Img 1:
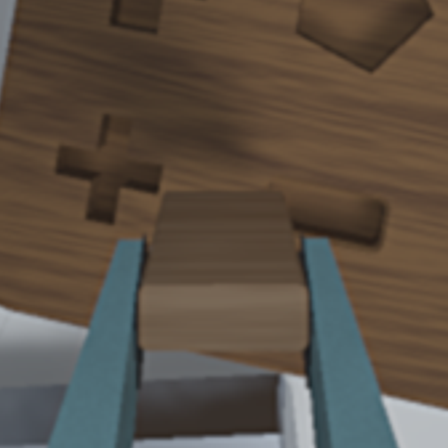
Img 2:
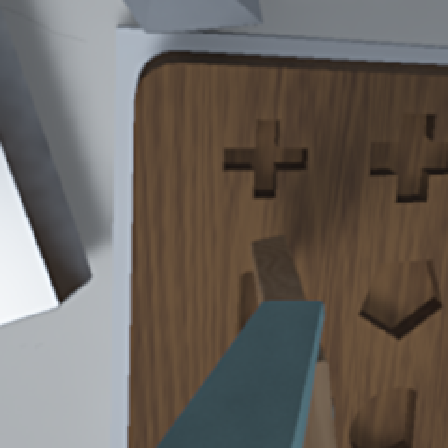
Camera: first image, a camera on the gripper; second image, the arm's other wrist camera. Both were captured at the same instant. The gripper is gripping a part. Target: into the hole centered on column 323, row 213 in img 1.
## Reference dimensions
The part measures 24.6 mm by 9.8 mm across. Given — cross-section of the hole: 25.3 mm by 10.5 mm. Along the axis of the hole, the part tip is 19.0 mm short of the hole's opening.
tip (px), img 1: (223, 214)
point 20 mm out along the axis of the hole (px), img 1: (319, 239)
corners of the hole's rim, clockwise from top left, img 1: (270, 178), (386, 202), (377, 249), (261, 225)
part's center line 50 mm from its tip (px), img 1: (223, 303)
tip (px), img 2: (272, 275)
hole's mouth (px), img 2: (258, 310)
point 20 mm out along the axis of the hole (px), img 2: (267, 342)
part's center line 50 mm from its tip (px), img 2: (304, 394)
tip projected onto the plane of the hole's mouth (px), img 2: (263, 250)
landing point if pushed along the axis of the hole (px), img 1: (235, 192)

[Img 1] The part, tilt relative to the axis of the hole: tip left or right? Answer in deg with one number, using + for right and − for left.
-8

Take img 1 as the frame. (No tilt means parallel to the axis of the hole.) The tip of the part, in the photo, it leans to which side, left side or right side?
left

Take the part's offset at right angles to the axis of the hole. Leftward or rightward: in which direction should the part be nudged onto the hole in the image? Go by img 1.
Rightward

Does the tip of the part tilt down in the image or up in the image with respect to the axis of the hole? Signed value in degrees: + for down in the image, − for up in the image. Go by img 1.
-1

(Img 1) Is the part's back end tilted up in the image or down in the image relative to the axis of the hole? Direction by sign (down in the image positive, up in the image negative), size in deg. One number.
1

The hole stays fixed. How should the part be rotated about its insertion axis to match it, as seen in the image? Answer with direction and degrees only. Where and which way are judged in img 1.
clockwise 10 degrees

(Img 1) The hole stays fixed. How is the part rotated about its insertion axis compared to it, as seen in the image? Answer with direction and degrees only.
counterclockwise 10 degrees

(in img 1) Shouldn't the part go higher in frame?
No

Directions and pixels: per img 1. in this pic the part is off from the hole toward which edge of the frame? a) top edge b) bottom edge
a

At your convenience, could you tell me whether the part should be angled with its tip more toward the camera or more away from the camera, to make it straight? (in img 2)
Away

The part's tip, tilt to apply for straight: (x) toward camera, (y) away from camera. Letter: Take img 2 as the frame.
y
